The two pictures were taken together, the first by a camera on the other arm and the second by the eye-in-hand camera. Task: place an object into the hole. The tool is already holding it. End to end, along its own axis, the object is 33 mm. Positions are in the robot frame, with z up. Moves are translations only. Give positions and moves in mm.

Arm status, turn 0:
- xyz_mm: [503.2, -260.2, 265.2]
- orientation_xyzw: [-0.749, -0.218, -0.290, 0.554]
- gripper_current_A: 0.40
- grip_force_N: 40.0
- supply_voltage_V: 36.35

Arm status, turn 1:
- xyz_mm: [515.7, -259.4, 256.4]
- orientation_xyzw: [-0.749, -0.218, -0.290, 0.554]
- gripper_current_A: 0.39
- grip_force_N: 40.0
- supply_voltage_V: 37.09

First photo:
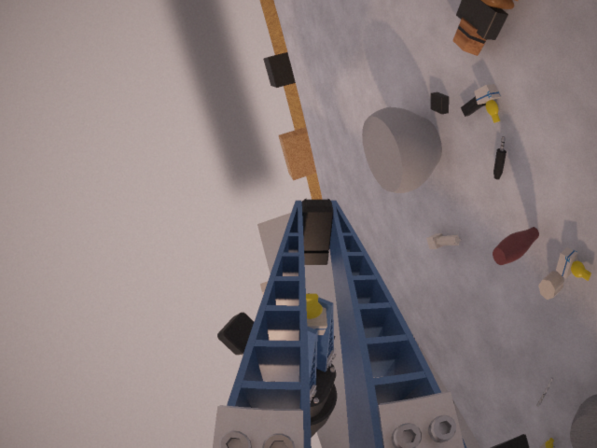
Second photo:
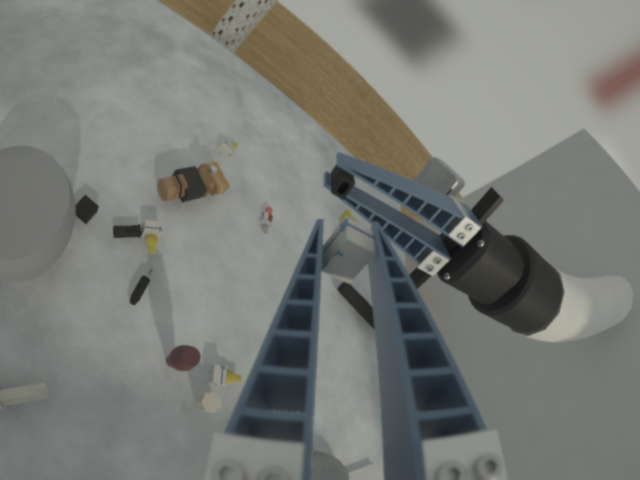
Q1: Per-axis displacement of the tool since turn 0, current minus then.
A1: [12.5, 0.8, -8.8]
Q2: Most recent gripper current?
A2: 0.39 A
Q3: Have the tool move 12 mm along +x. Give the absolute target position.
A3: [527.7, -259.4, 256.4]
